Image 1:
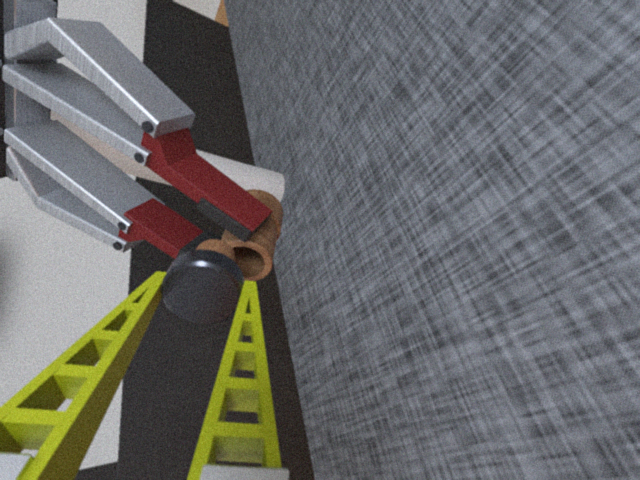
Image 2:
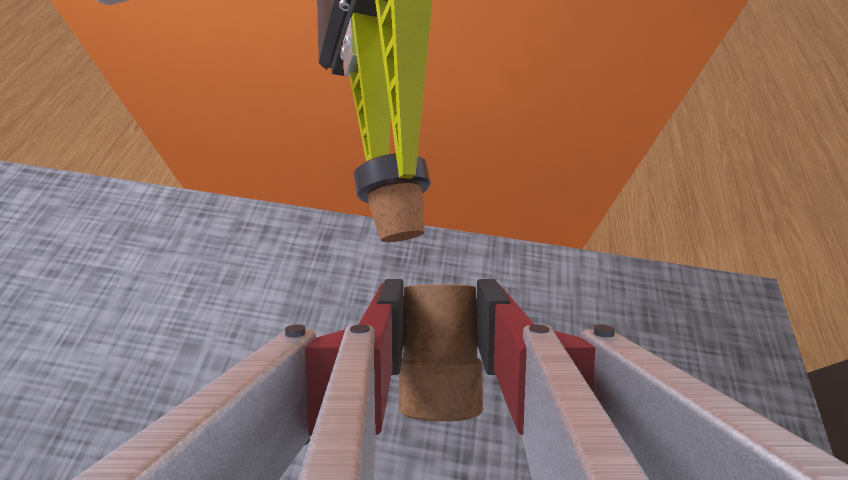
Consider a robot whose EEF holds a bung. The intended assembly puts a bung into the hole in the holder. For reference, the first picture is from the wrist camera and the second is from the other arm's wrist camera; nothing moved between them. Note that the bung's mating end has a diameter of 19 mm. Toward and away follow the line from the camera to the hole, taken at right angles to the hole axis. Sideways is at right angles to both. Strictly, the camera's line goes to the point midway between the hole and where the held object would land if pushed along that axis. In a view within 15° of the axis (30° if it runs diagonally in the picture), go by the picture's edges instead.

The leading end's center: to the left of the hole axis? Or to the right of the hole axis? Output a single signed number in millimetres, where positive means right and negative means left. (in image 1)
-12.3
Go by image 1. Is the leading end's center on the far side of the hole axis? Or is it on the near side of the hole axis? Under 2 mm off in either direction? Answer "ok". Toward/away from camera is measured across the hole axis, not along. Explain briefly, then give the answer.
Image 1: leading end at [215, 256], hole at [243, 262]
Image 2: leading end at [402, 236], hole at [439, 287]
Let g be the gap along the axis, d the offset away from image 1's camera, and s the offset to the right in image 1
s ≈ -12.3 mm
In image 1 it looks 0.2 mm out along the axis: 0.7 g + 0.72 d + 0.04 s = 0.2
In image 2 it looks 17.5 mm out along the axis: 1.0 g - 0.01 d - 0.07 s = 17.5
Solving: g = 16.5 mm, d = -15.1 mm
So: near side
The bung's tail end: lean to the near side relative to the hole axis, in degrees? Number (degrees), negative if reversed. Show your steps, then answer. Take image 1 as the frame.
Leading end at [215, 256]
20 mm back along its center line: [204, 286]
If it were straight, that would be at [201, 293]
The difference has a component of 7.0 px to the near side
At about 1.85 px/mm, that's 7.0 / 1.85 = 3.8 mm
Its tail end leans asin(3.8 / 20) = 11° that way, so its leading end points to the far side
So: 11
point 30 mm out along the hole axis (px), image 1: [230, 312]
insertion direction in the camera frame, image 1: [0.01, -0.63, 0.78]
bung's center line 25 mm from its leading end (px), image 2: [390, 169]
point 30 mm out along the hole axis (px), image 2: [439, 209]
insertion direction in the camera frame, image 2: [0.00, 0.98, -0.19]
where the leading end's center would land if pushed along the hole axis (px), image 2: [402, 284]
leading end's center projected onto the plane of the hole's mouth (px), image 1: [224, 231]
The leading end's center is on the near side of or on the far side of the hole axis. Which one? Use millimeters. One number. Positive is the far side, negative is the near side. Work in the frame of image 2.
-14.2
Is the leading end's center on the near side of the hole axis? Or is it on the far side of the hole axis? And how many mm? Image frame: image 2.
near side, 14.2 mm
